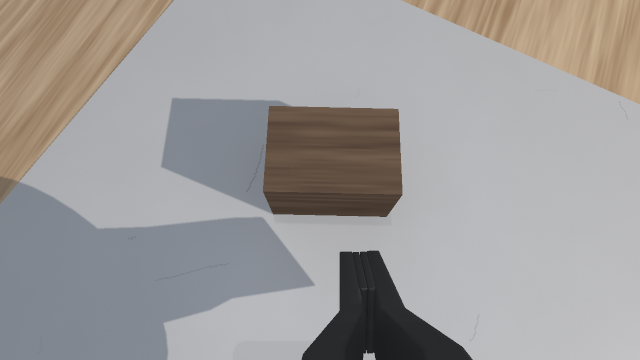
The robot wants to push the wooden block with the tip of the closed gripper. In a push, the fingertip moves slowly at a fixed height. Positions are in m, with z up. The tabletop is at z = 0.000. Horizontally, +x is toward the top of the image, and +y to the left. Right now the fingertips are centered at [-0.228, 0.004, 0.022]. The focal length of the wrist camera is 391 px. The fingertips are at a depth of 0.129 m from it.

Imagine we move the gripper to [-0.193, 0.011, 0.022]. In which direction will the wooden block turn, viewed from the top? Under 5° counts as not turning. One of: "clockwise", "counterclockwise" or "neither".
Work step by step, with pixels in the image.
The push goes from [358, 281] to [336, 179].
In the image, it goes mostly up.
The center of mass is at [331, 165]. Projected to the push's height, it's at [332, 159].
The push's line passes through the center of mass.
Pushing up, through the center of mass, slides it with almost no turn.
Answer: neither
